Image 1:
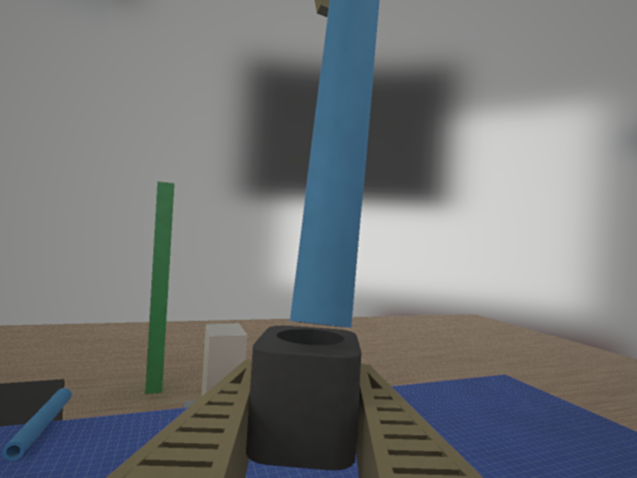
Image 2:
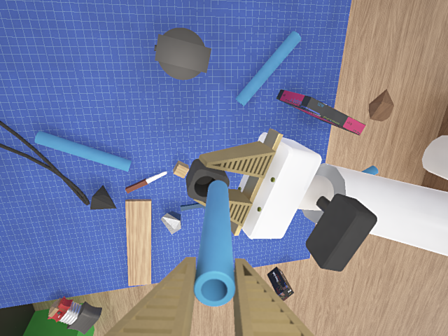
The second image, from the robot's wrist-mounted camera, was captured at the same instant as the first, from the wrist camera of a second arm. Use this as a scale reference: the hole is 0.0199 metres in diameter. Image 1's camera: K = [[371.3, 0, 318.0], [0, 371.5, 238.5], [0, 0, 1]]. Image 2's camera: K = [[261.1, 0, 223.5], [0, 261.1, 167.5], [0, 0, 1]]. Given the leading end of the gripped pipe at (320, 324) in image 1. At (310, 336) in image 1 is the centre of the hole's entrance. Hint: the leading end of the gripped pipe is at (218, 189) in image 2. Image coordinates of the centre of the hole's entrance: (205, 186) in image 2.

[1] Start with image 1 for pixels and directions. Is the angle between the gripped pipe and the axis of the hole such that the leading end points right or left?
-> left

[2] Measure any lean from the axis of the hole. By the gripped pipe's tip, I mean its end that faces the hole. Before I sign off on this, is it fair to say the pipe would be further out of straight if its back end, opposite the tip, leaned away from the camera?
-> Yes

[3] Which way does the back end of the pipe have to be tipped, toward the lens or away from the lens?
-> Toward the lens

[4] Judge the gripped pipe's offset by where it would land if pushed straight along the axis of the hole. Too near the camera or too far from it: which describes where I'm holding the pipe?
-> Too near the camera.
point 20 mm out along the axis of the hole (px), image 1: (314, 268)
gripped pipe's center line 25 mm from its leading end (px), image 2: (217, 201)
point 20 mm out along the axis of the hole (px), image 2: (208, 197)
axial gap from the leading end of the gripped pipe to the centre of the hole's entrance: 5.5 mm
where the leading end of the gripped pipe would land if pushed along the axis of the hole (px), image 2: (217, 186)
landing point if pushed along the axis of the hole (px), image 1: (319, 344)

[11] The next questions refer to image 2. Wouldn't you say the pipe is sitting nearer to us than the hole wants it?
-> No

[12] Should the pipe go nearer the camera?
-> Yes
